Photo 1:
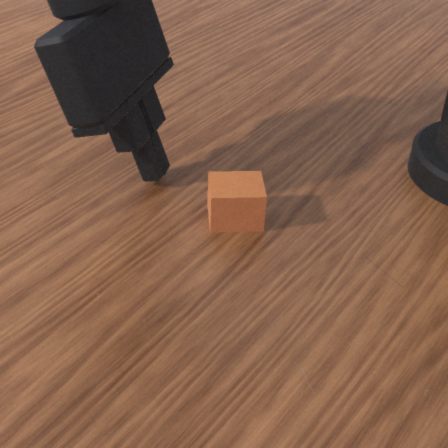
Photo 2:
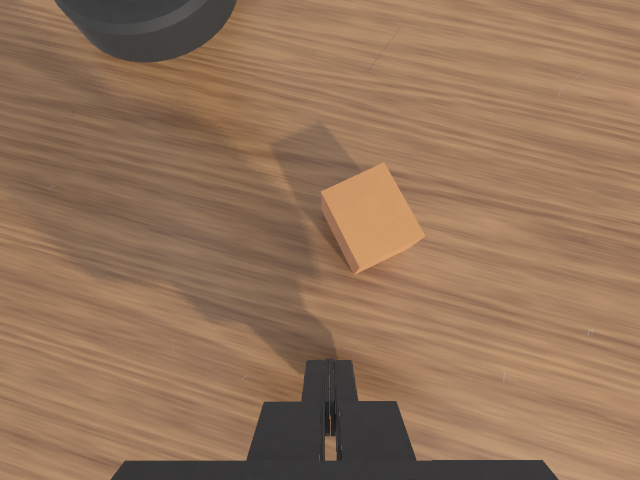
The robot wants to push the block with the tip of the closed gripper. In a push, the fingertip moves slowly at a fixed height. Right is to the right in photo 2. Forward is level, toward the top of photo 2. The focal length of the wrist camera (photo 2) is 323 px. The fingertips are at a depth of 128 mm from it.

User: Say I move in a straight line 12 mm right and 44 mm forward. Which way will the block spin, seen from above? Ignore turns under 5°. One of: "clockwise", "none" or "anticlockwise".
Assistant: none
